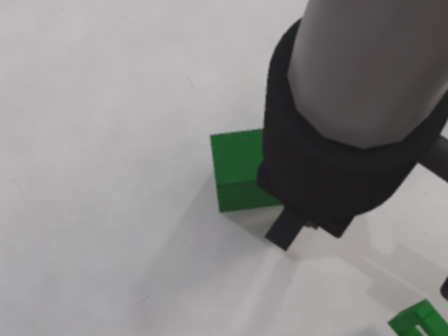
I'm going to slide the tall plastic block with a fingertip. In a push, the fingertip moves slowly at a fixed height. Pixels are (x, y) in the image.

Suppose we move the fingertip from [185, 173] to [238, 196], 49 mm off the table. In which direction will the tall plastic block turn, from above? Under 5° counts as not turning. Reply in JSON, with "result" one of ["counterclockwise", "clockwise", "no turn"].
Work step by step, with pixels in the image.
In the image, it goes mostly right.
The center of mass is at [253, 171]. Projected to the push's height, it's at [254, 163].
The push's line passes below the center of mass.
Pushing right, below the center of mass, turns it counterclockwise.
Answer: {"result": "counterclockwise"}
